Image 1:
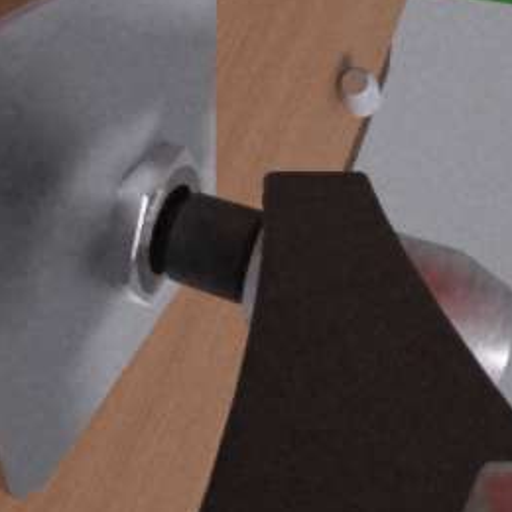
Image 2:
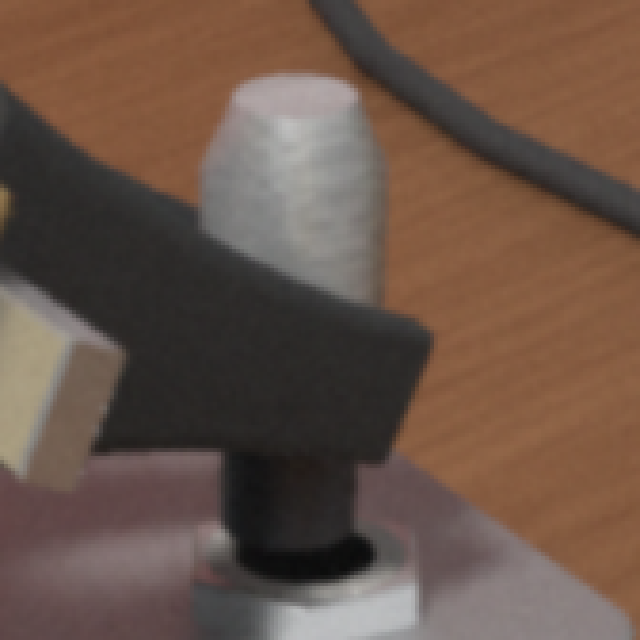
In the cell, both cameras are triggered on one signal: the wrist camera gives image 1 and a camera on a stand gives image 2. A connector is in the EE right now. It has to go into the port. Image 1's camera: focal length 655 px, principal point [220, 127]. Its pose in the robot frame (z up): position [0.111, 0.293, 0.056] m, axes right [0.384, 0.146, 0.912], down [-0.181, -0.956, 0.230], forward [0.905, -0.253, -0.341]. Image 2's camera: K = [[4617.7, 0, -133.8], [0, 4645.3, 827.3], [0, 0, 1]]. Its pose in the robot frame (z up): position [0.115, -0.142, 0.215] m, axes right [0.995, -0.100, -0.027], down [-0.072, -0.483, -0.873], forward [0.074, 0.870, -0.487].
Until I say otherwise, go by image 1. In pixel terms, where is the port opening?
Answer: [171, 229]
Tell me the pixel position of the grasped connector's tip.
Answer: [175, 232]
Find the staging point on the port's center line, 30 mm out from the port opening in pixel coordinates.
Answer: [375, 294]
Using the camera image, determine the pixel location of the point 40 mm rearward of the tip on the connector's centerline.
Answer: [465, 325]
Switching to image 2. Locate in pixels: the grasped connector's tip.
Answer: [287, 539]
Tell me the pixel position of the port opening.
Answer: [305, 553]
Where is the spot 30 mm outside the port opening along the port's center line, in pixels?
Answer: [311, 260]
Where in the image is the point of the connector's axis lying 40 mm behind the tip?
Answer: [295, 143]
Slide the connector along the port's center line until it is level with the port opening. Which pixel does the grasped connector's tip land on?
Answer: [287, 552]
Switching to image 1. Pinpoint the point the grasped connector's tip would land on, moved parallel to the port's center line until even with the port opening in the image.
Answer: [166, 229]
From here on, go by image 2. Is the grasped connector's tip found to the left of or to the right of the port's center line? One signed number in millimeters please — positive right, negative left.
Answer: -2
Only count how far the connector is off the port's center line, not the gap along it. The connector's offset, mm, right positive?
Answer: -2 mm
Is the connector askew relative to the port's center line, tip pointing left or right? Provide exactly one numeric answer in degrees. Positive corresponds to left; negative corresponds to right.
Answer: 0
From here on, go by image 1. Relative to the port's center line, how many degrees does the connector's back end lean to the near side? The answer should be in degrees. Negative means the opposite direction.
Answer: 0
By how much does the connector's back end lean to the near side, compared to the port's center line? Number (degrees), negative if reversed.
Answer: 0
